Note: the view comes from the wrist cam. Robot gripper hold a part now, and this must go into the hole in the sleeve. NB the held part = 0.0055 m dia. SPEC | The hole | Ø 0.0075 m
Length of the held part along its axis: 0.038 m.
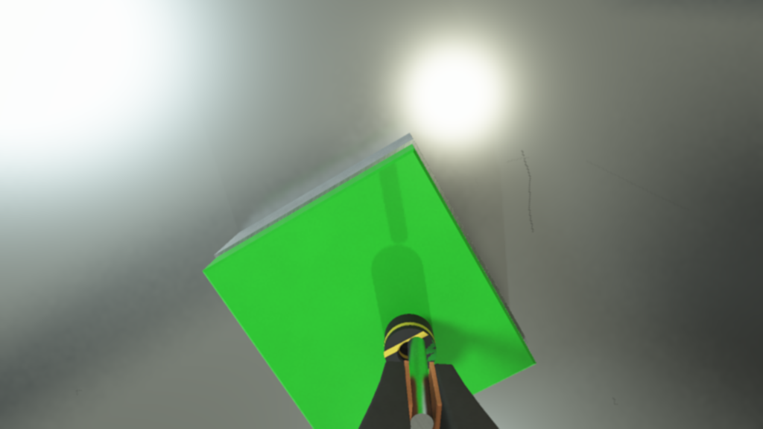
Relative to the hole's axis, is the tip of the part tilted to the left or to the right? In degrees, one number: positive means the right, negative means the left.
1.1
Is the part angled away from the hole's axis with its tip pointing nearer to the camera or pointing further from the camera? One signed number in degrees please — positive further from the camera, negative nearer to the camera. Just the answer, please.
0.2
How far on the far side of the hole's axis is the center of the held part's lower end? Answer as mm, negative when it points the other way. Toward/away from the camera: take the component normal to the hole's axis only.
-4.2
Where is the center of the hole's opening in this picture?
(410, 352)
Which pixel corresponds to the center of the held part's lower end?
(416, 344)
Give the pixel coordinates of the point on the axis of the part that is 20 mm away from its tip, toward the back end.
(418, 380)
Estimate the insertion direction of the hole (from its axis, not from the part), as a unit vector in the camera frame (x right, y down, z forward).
[0.02, -0.23, 0.97]
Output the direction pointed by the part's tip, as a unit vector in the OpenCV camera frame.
[0.04, -0.23, 0.97]
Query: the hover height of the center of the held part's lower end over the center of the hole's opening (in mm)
3.1
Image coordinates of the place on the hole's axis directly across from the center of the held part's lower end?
(410, 357)
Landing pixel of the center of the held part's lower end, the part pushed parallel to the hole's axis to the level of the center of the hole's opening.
(416, 339)
